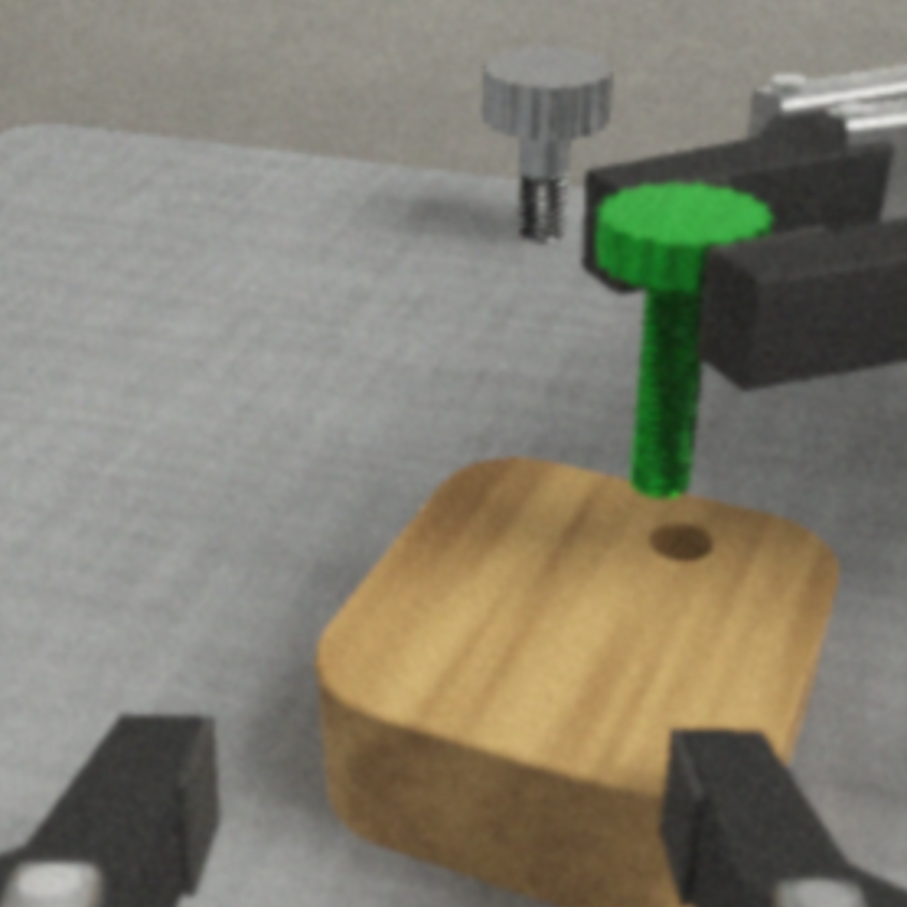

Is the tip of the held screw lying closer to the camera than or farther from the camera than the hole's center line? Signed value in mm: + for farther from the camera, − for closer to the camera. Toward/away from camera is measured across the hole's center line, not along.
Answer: -2.4
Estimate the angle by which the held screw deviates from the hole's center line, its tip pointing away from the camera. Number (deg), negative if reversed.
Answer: -3
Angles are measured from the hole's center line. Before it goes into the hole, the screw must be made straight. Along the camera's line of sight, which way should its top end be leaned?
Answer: Toward the camera
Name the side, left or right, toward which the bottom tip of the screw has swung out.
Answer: right
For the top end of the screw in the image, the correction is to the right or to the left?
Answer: right
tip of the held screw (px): [659, 484]
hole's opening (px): [681, 541]
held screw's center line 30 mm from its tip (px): [680, 258]
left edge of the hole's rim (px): [648, 538]
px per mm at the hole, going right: 7.4
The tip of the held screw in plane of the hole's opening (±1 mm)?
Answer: no
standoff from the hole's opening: 10.3 mm
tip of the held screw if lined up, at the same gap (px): [690, 478]
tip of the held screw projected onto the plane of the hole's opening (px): [651, 548]
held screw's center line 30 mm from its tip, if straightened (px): [687, 263]
